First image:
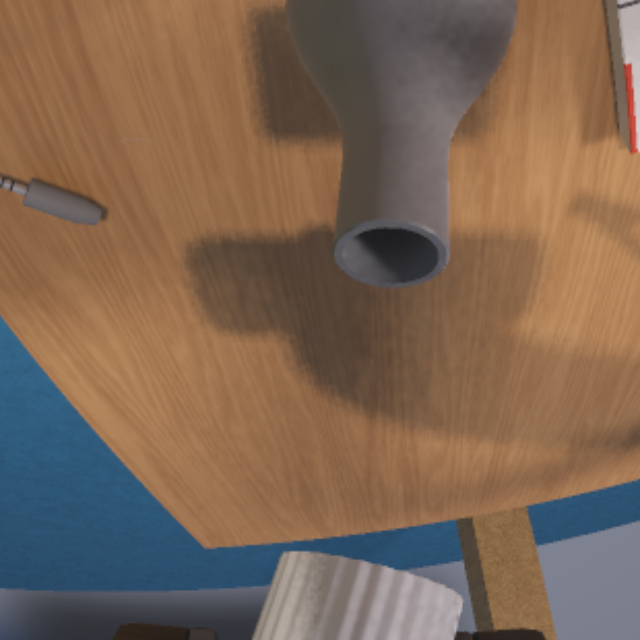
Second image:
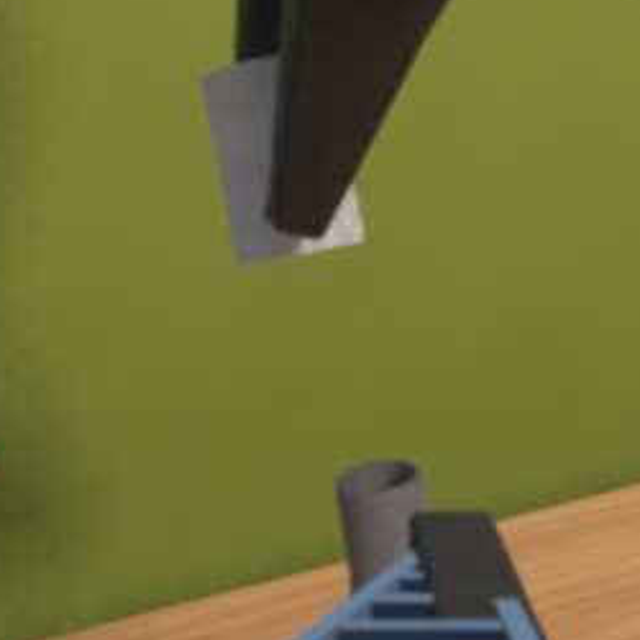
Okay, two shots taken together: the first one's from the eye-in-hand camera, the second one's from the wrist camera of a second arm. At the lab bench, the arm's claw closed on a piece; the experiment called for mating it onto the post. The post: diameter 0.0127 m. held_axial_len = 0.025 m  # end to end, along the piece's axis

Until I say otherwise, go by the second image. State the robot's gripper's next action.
Tilt the piece's rear end 11° closer to the camera, pivoting on its leading end. Move the piece 6 mm right and 1 mm farther from the camera. Then guide it straight on.
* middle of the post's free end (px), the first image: (390, 256)
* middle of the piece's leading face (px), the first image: (371, 581)
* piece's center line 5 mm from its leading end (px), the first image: (356, 630)
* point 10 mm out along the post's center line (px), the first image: (386, 337)
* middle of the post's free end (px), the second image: (378, 476)
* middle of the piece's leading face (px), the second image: (300, 253)
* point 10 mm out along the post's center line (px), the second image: (368, 409)
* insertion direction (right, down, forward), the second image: [0.15, 0.95, 0.28]
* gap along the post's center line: 34 mm
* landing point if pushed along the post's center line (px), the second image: (338, 485)
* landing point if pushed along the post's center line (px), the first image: (388, 286)
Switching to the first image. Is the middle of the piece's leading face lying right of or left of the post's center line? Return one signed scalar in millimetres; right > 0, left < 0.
0
